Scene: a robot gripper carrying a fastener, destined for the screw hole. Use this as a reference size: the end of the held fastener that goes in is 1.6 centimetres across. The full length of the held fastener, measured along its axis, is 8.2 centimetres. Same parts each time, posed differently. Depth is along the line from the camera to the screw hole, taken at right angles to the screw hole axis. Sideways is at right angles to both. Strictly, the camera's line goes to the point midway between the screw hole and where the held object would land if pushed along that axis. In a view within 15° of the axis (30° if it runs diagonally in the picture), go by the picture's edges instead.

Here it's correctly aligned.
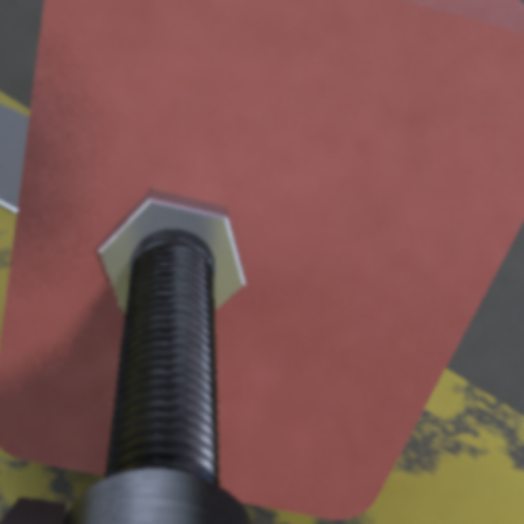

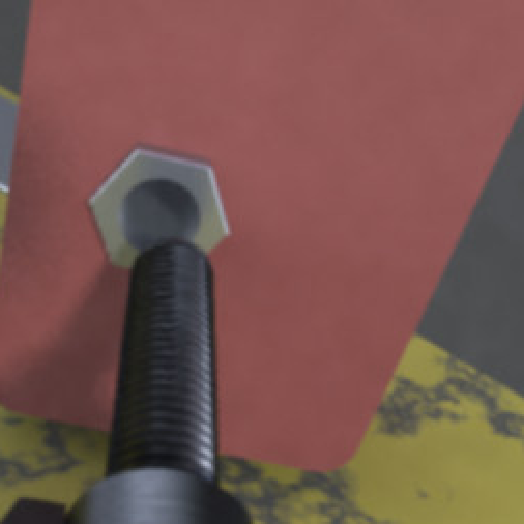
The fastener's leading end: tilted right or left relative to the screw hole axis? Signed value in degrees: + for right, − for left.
0
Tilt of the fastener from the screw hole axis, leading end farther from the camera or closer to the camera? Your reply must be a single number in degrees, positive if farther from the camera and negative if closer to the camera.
-1
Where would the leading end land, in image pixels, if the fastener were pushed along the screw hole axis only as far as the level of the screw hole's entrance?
[173, 235]
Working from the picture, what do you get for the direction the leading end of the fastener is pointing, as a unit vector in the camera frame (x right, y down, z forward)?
[0.03, -0.64, 0.76]

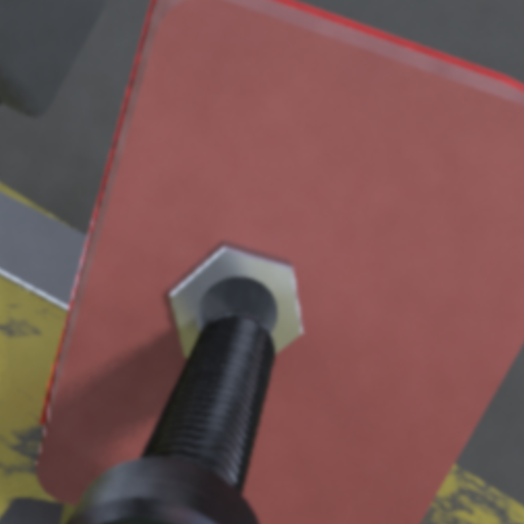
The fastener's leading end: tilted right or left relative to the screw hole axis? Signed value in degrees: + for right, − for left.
+11
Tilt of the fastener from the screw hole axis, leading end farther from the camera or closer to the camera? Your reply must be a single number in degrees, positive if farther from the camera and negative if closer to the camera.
+7
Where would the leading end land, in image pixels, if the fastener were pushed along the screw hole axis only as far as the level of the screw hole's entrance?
[232, 330]
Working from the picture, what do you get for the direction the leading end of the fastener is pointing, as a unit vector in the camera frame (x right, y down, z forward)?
[0.20, -0.46, 0.86]

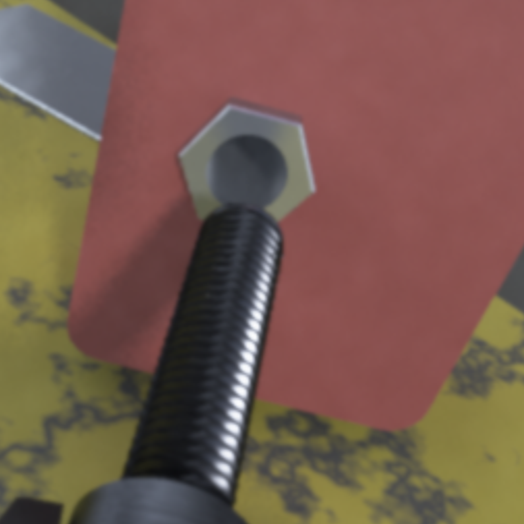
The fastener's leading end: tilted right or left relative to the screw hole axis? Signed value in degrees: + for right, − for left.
+5
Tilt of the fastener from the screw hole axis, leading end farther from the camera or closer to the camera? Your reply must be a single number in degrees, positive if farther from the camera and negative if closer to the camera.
-4
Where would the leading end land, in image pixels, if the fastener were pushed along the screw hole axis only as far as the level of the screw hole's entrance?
[246, 174]
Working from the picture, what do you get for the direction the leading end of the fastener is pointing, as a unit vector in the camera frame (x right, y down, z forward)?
[0.20, -0.72, 0.67]

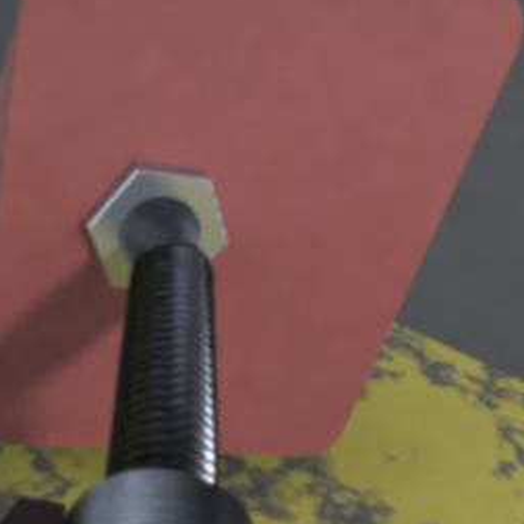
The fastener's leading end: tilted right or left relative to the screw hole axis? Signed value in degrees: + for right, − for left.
+12
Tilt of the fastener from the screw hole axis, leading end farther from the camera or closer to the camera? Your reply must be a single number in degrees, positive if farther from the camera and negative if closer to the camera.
+7
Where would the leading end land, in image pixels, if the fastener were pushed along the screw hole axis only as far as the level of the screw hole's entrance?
[161, 247]
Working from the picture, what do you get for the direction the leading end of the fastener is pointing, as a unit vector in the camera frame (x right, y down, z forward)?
[0.03, -0.64, 0.76]

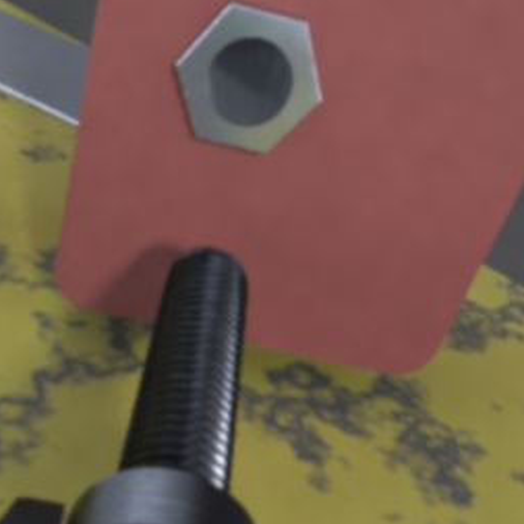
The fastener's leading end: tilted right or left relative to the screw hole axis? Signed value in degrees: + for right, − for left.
+5
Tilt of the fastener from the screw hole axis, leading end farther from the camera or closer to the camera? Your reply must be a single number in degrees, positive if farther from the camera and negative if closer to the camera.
+2
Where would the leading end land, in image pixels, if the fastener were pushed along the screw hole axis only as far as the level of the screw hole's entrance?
[206, 223]
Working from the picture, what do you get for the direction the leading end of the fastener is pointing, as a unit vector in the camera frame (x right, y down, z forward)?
[0.12, -0.62, 0.77]

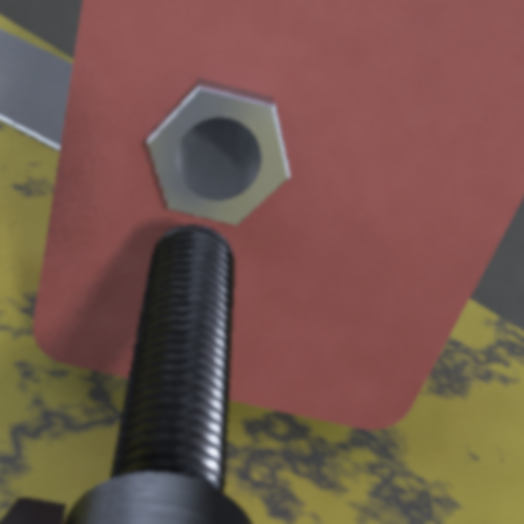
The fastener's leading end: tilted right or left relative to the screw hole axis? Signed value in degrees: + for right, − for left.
+2
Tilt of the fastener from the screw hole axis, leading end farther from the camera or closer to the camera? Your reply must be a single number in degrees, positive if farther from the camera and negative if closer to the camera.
-1
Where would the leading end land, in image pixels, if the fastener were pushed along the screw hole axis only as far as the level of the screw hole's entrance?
[195, 214]
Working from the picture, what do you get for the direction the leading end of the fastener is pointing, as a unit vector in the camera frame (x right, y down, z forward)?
[0.09, -0.68, 0.73]

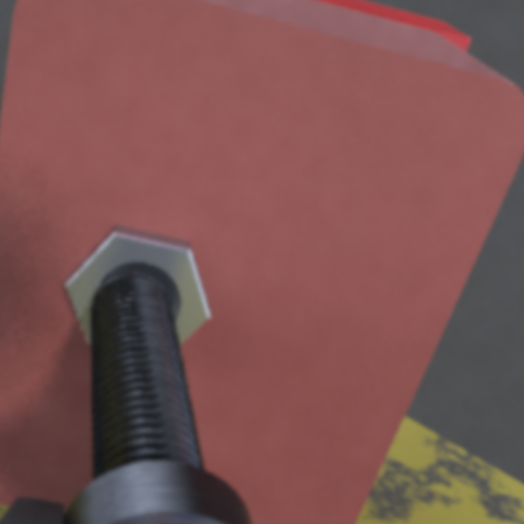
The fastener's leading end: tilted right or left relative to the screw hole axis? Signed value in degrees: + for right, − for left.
-5
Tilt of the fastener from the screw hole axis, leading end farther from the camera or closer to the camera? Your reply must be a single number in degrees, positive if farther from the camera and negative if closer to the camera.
+1
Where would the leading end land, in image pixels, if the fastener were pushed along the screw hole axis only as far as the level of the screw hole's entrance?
[131, 307]
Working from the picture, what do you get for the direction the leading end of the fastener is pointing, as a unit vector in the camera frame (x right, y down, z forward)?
[-0.07, -0.56, 0.82]
